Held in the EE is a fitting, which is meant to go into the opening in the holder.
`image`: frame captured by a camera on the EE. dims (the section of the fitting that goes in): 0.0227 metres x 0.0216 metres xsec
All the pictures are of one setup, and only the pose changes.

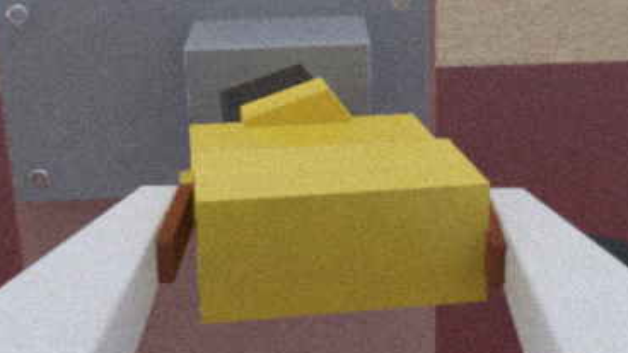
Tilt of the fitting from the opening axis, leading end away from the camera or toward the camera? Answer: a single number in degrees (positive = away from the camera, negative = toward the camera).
+4

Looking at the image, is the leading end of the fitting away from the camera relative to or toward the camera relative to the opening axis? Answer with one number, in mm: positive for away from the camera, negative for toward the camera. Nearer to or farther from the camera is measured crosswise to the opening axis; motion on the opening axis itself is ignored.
-2.2
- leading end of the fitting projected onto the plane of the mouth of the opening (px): (295, 118)

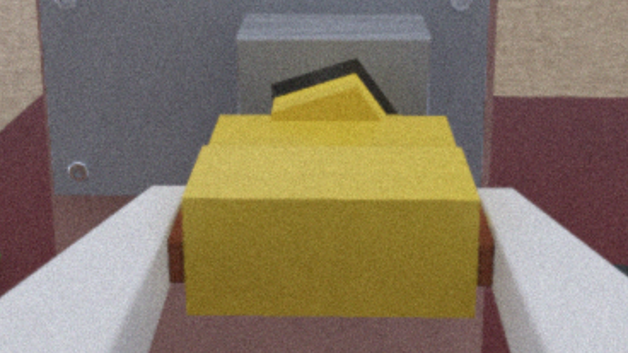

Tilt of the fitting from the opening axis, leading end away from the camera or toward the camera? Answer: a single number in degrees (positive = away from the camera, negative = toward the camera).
0

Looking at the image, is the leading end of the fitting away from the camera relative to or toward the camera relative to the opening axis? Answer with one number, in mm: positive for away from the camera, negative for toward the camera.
0.0
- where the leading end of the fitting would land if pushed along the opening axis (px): (333, 126)

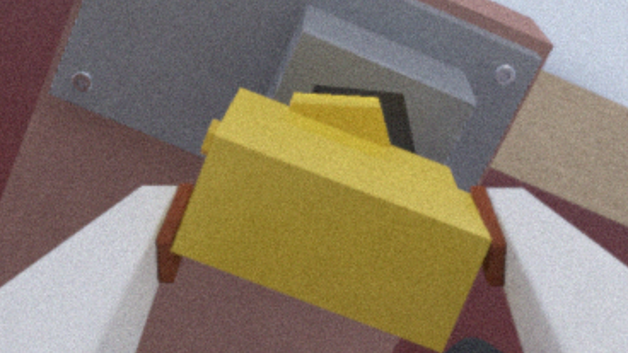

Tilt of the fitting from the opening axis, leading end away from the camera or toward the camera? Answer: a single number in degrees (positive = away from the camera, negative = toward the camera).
+6

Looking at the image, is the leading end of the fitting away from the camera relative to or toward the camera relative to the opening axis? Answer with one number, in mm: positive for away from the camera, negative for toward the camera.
-1.3
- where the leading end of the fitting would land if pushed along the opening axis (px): (333, 138)

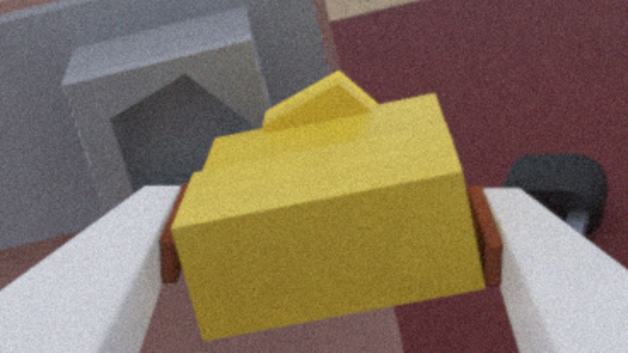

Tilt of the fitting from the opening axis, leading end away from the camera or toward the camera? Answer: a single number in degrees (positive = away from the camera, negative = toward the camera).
+5

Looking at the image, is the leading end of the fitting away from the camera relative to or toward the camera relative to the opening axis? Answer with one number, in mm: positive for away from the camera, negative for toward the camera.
-0.3
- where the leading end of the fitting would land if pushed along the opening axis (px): (329, 119)

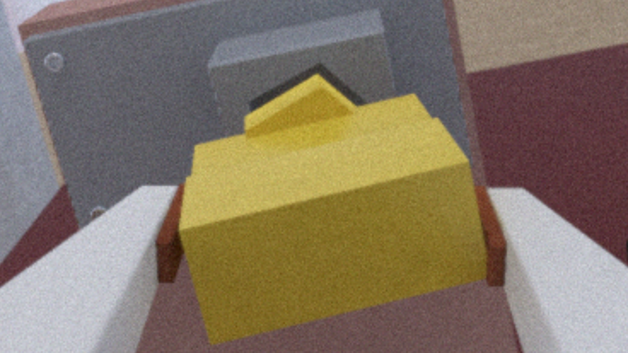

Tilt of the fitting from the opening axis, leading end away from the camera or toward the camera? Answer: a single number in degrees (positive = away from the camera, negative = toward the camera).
+2

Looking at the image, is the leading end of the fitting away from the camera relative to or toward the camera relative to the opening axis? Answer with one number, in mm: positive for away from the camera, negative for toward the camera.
-3.4
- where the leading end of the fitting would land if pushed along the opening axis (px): (309, 111)

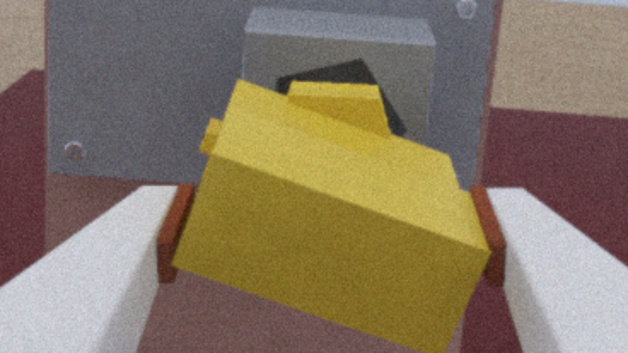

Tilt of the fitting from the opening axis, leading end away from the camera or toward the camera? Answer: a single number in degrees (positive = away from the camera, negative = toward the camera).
0

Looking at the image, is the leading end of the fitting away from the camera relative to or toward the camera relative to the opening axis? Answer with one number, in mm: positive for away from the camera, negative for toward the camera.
-0.2
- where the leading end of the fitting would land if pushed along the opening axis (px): (332, 123)

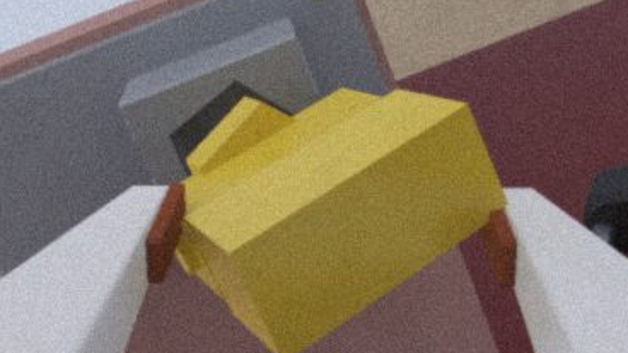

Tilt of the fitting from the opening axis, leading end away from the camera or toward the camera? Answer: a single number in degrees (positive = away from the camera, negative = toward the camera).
+7

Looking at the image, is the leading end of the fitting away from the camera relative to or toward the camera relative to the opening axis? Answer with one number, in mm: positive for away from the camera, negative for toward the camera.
+0.1
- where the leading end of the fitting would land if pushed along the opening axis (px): (241, 152)
